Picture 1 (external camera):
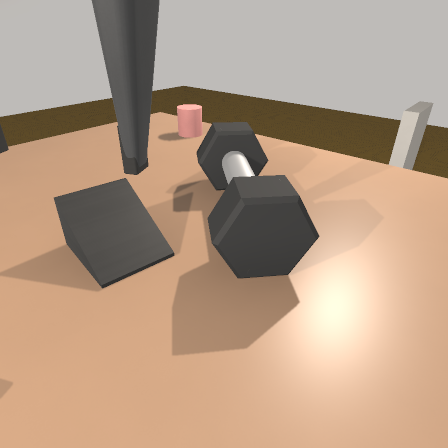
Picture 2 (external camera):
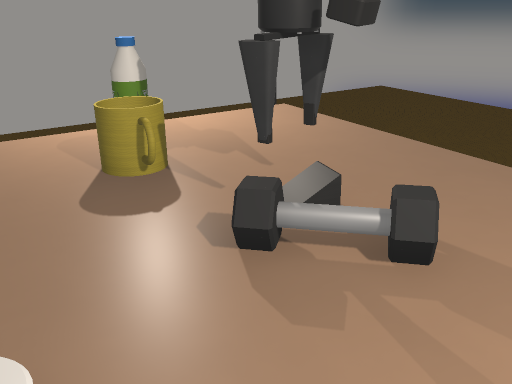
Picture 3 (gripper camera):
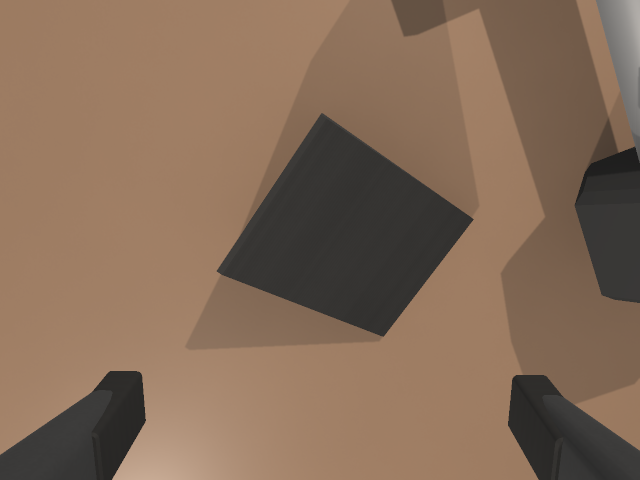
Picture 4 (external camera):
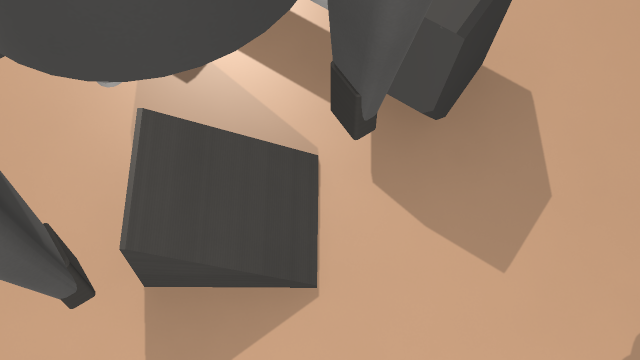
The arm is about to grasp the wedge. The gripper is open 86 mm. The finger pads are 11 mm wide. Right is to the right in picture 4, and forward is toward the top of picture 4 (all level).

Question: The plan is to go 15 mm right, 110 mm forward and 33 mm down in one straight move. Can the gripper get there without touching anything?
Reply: No
